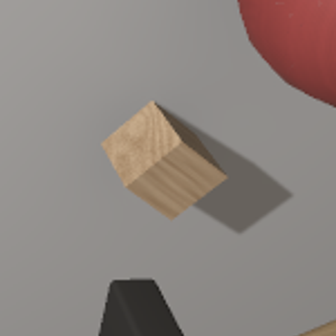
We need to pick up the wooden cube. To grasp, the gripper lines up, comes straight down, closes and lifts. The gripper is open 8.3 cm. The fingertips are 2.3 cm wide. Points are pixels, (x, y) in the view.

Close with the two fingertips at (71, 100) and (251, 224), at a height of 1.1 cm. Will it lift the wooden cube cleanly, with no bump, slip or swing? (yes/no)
yes
